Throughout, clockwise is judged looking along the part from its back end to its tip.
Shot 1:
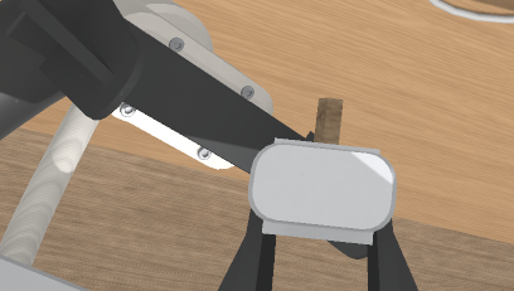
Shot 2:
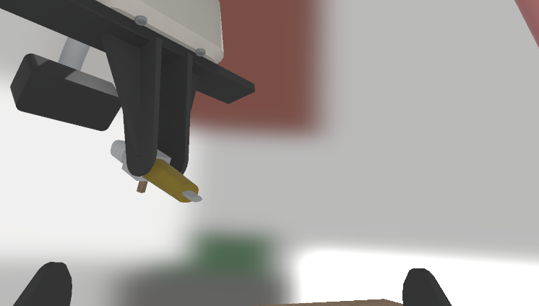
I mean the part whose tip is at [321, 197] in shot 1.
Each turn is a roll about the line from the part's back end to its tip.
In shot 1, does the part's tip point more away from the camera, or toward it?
away

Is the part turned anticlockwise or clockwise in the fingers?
clockwise
